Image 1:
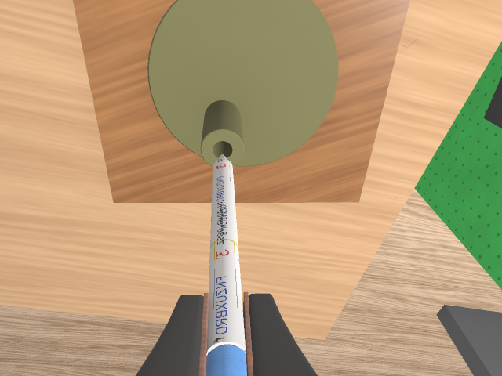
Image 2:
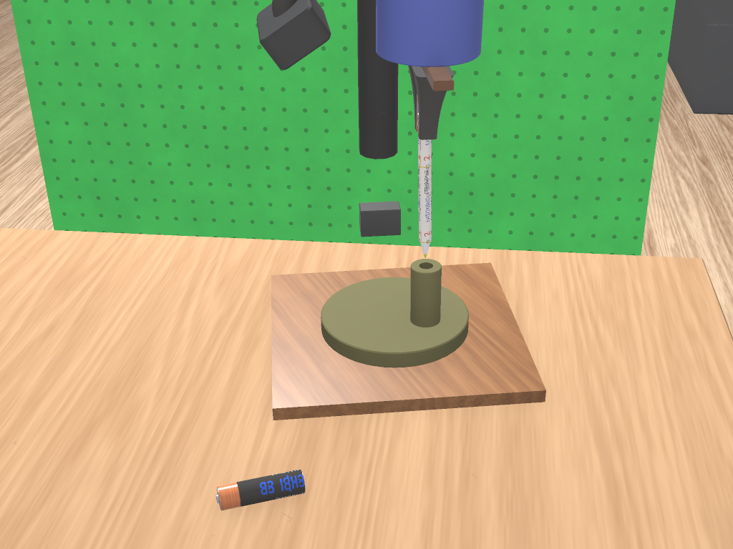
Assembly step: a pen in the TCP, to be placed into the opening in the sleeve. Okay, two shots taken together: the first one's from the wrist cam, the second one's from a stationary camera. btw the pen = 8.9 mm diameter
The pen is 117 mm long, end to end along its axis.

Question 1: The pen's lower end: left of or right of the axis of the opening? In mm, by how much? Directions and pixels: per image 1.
0.0 mm
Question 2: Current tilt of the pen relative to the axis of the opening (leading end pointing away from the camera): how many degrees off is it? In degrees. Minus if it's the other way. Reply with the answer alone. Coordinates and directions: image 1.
1
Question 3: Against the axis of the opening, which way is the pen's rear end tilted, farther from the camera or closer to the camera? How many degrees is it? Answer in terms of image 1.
closer, 1°
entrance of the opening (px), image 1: [222, 150]
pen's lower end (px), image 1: [222, 154]
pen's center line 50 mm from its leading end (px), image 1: [223, 214]
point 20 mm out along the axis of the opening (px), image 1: [222, 169]
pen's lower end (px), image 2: [425, 257]
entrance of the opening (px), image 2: [426, 265]
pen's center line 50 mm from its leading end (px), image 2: [425, 192]
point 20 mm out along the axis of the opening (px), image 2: [426, 240]
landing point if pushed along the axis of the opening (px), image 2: [425, 265]
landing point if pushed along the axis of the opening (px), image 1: [222, 148]
